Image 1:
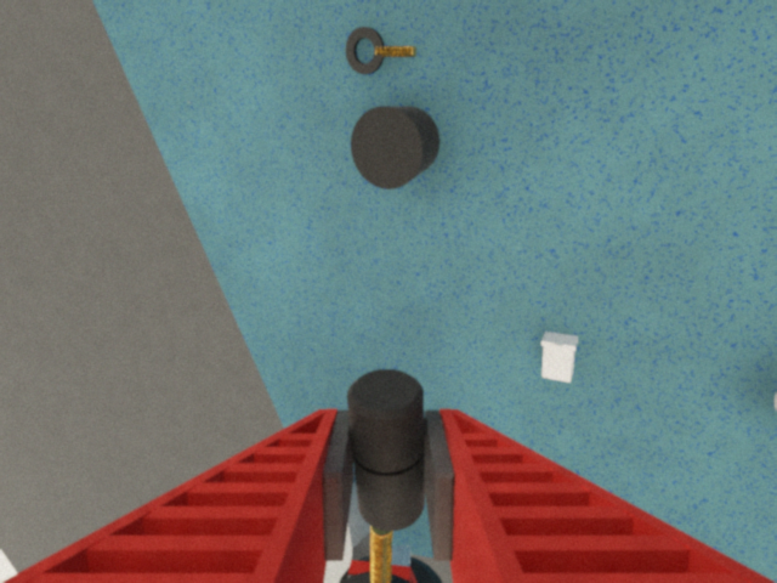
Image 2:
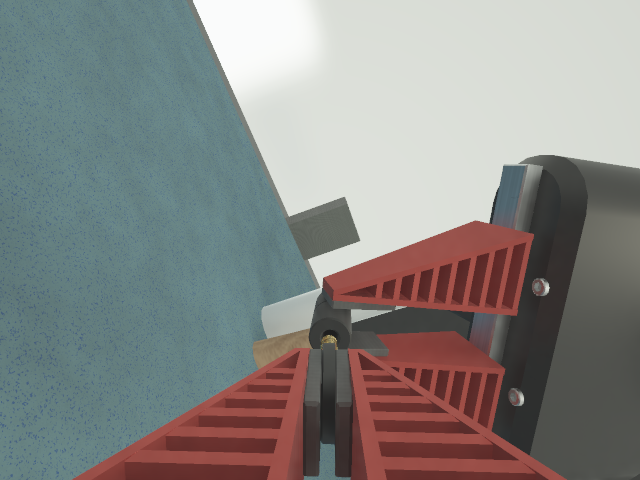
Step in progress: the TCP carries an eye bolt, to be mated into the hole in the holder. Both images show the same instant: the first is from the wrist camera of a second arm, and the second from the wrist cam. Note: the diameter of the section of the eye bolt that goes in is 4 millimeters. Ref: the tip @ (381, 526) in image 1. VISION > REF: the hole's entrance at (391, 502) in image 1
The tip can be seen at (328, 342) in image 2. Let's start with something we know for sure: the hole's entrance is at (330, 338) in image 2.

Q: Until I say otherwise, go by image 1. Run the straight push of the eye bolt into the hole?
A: Not yet. Swing the eye bolt's rear end 3° to the right, pivoting on its tip. Shift the eye bolt 2 mm to the right. Then push it straight in.
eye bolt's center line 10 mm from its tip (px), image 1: (381, 564)
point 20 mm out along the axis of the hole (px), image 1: (395, 576)
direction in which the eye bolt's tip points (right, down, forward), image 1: [0.02, -0.90, -0.43]
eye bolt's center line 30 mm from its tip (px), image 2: (327, 416)
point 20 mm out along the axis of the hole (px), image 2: (325, 381)
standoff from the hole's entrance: 6 mm
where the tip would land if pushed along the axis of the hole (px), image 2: (330, 331)
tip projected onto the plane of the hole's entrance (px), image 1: (379, 501)
